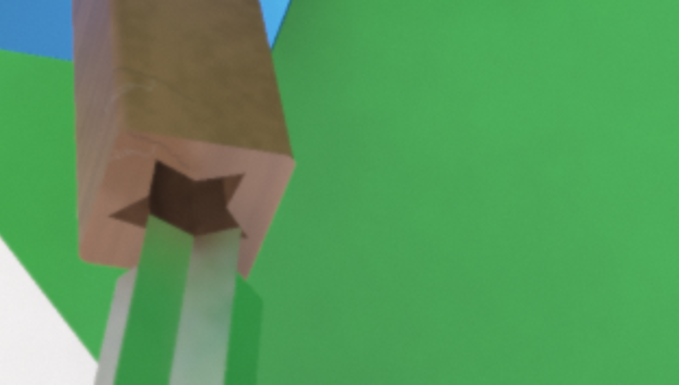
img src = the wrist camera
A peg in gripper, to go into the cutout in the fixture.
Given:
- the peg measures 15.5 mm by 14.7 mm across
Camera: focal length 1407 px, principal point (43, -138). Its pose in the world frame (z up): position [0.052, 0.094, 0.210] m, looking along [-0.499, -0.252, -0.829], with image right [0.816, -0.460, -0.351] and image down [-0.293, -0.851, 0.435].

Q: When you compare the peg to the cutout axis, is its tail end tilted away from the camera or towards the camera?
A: Towards
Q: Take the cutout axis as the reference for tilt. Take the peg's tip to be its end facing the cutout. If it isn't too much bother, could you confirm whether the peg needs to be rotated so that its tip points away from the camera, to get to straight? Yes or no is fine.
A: No
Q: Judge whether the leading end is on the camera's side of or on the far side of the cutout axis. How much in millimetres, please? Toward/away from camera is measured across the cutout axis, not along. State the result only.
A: 0 mm
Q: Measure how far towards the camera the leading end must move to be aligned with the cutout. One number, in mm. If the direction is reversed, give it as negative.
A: 0
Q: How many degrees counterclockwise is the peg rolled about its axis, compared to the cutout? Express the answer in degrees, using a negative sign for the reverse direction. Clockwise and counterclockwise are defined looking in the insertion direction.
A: 12
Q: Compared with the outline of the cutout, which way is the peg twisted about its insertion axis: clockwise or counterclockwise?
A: It's twisted counterclockwise.
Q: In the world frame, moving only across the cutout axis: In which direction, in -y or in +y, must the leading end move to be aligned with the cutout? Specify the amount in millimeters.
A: 0 mm
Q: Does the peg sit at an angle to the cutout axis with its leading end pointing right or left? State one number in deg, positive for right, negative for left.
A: 11
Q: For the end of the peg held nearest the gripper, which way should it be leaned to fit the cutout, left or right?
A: right
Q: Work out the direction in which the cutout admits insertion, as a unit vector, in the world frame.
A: [-0.27, 0.24, -0.93]
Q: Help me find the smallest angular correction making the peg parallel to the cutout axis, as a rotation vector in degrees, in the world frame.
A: [12, 6, -2]
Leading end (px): (191, 270)
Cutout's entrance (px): (184, 210)
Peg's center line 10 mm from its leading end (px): (180, 338)
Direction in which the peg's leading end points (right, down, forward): [0.20, -0.41, 0.89]
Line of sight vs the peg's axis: 41°
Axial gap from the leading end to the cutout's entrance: 8 mm
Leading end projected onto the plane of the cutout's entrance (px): (184, 211)
